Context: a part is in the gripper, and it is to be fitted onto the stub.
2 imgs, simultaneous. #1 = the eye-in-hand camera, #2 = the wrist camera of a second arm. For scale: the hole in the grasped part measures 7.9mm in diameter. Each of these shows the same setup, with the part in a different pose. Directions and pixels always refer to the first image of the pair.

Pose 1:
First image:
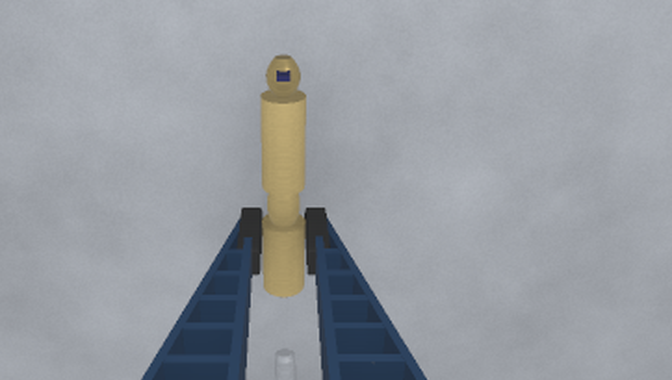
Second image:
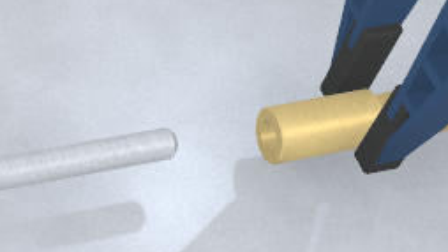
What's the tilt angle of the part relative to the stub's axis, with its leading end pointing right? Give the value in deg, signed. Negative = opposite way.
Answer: -1

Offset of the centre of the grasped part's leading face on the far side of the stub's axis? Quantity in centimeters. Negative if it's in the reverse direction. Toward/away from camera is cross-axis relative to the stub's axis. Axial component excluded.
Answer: 0.44
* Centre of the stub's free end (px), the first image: (284, 352)

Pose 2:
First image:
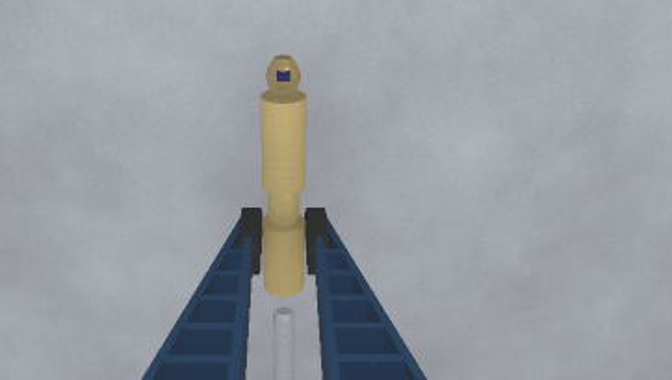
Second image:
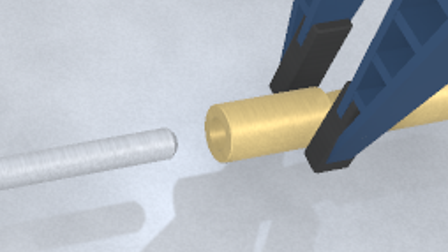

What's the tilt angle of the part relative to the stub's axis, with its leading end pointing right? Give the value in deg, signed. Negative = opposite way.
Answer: 0

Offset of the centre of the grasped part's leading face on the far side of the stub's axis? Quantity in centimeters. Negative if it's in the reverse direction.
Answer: 0.00
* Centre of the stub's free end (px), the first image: (283, 310)

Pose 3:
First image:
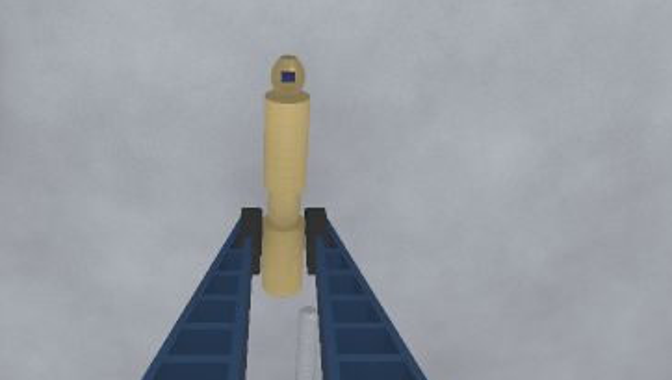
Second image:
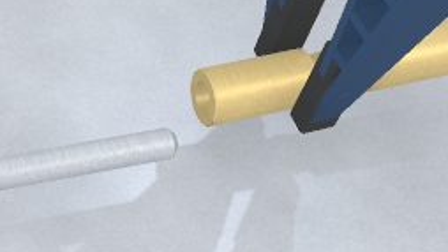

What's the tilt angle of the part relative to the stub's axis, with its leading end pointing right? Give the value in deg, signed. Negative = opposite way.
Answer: 0

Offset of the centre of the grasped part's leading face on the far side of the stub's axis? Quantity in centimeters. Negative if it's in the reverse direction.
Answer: -0.16
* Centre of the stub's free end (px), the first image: (309, 309)

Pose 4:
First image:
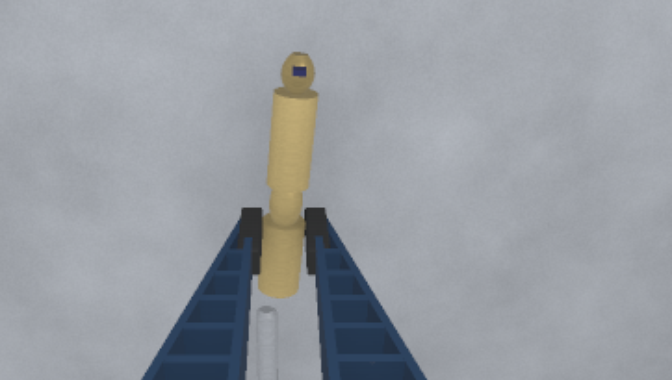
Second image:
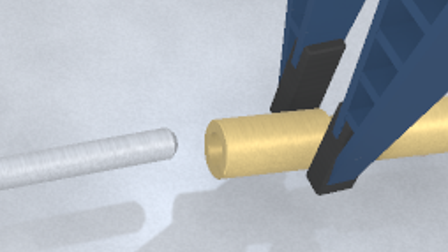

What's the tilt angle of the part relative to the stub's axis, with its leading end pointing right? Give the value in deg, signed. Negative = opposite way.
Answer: -5

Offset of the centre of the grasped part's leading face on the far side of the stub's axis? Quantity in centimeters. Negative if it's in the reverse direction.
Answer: 0.01
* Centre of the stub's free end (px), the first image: (266, 309)

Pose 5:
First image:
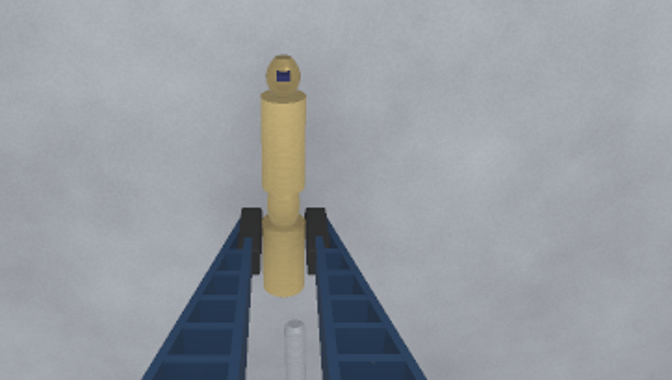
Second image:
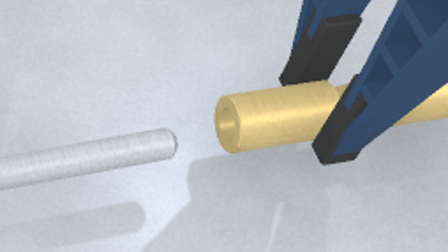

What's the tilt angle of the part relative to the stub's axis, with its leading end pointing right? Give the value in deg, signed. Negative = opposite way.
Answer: -1

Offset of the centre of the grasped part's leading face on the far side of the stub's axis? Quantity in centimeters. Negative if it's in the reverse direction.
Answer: 0.19
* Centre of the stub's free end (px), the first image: (294, 323)

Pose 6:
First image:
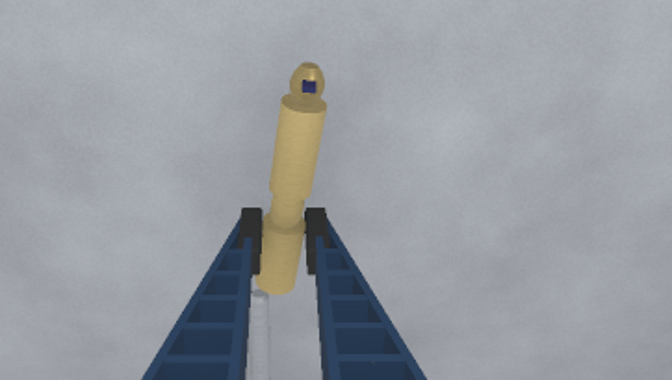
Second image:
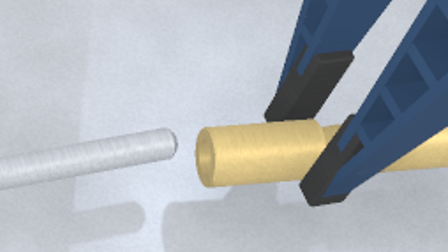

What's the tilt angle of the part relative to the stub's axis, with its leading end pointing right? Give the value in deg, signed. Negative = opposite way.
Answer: -8

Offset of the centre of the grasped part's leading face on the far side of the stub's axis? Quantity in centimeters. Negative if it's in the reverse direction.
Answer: -0.04
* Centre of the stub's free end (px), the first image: (258, 293)
